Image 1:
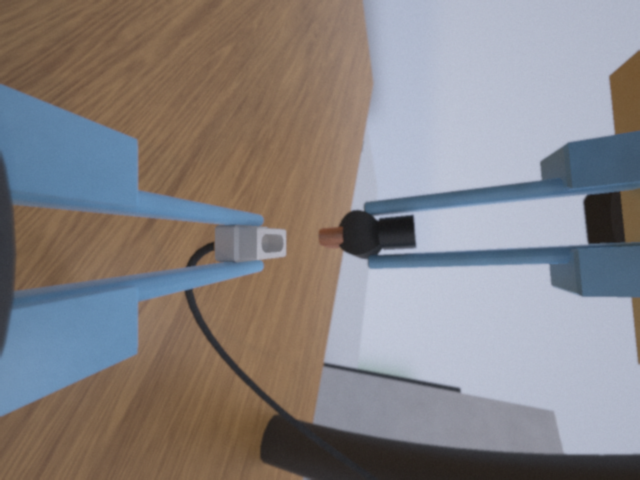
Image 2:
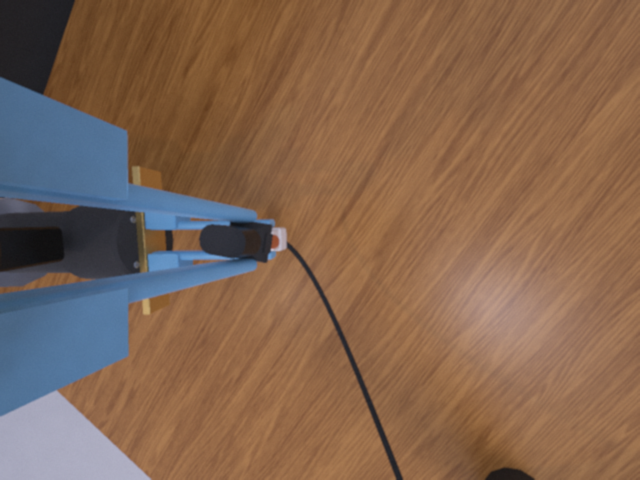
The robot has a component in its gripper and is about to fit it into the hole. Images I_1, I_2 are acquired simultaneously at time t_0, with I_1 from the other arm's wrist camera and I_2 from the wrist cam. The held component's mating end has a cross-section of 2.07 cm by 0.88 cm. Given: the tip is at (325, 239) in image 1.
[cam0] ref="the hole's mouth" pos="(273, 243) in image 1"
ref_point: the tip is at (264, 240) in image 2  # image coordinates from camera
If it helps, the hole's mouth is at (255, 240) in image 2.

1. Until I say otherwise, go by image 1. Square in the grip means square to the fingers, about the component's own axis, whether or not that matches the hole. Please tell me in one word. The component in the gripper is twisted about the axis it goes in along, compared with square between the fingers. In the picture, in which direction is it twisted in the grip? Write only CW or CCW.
CW
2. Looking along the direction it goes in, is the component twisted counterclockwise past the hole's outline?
No.
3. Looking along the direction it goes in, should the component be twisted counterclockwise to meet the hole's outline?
Yes.
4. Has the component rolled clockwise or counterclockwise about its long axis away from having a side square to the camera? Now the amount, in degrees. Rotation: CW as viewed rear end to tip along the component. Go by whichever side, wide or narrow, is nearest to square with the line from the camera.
11 degrees clockwise
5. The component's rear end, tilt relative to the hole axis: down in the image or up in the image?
Up
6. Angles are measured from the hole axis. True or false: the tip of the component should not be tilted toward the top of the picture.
False
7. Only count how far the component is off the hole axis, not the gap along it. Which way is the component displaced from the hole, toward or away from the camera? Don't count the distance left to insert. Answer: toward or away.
away
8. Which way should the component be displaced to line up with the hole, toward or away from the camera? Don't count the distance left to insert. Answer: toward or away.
toward
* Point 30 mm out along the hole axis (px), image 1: (331, 243)
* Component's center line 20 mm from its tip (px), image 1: (363, 236)
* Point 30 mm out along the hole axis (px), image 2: (232, 245)
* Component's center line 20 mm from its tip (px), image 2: (248, 240)
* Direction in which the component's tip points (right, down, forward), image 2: [0.22, -0.01, 0.97]
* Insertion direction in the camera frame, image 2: [0.22, -0.08, 0.97]
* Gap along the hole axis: 21.0 mm
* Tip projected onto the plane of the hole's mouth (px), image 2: (277, 237)
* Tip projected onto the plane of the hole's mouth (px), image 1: (289, 239)
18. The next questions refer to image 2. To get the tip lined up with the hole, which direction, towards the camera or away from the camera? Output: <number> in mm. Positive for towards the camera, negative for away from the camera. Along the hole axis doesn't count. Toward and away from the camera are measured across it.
-16.6
